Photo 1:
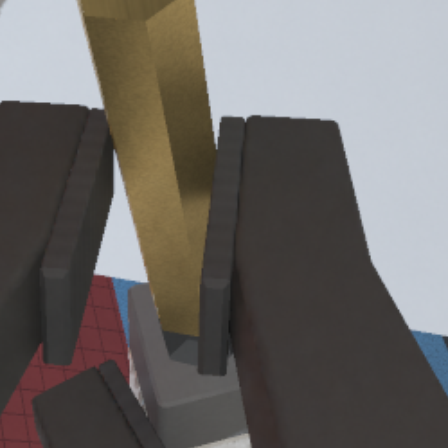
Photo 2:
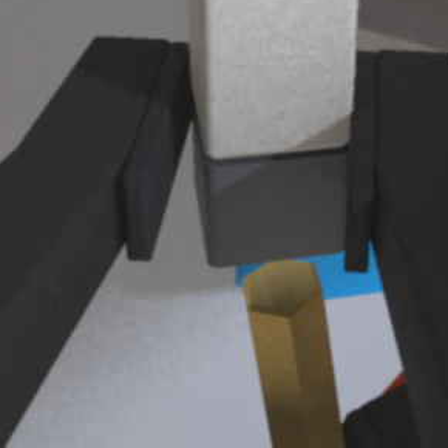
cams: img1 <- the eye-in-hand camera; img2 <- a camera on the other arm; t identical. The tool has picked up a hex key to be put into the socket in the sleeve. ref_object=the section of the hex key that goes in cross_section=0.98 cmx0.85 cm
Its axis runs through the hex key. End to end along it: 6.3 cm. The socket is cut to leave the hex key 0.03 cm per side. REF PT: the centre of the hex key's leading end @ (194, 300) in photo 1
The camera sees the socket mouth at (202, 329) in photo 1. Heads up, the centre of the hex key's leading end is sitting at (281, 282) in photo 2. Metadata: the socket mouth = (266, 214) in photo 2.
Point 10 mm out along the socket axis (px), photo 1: (205, 284)
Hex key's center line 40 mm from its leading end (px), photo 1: (150, 77)
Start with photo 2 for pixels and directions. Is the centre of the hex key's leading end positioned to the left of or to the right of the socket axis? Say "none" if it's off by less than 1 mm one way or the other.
Right
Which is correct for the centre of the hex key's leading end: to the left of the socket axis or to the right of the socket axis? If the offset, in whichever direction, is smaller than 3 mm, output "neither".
neither
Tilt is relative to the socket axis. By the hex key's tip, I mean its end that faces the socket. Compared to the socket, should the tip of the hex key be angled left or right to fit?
Right.
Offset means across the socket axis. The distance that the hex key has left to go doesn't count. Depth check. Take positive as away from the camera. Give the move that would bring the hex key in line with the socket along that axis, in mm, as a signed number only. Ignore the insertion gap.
+0.8
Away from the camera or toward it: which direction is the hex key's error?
Toward the camera.
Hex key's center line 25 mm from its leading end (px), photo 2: (306, 437)
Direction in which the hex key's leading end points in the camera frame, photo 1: [0.08, 0.64, 0.76]
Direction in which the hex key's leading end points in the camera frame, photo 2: [-0.10, -0.88, -0.46]
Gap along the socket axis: 8.9 mm
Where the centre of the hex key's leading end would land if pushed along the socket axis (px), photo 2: (282, 218)
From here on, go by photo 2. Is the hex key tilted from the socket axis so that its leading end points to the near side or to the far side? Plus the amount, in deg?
Near side, 1 degree
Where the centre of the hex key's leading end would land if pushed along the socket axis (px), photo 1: (192, 340)
